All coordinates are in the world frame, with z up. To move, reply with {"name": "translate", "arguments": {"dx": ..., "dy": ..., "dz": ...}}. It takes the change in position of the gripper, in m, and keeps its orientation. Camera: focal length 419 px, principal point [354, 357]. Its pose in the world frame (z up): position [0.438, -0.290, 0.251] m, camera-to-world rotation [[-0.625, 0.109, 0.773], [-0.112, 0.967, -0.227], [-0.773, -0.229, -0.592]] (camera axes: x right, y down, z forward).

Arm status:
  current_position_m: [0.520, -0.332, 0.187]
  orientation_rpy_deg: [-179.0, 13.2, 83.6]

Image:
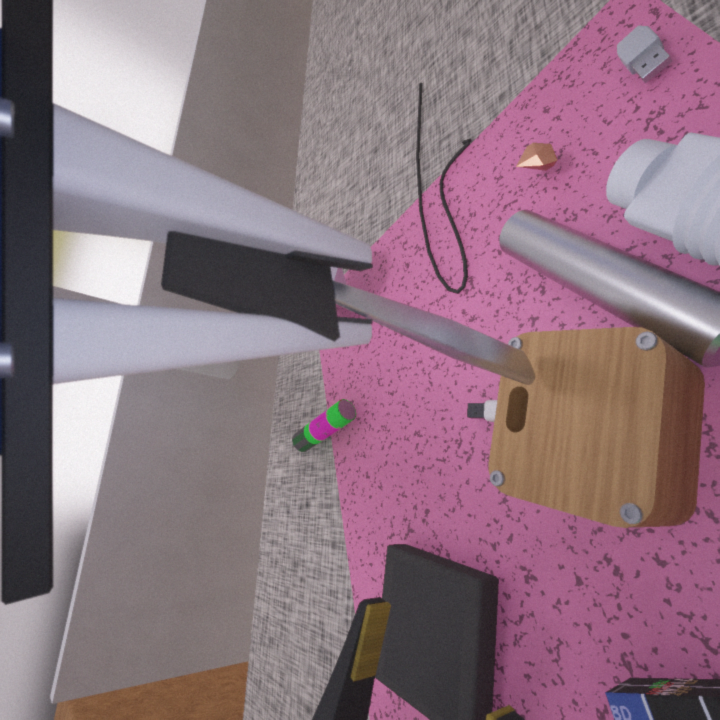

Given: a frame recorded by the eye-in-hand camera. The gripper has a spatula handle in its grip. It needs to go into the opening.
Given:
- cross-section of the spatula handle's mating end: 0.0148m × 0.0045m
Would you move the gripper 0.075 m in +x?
{"name": "translate", "arguments": {"dx": 0.075, "dy": 0.000, "dz": 0.000}}
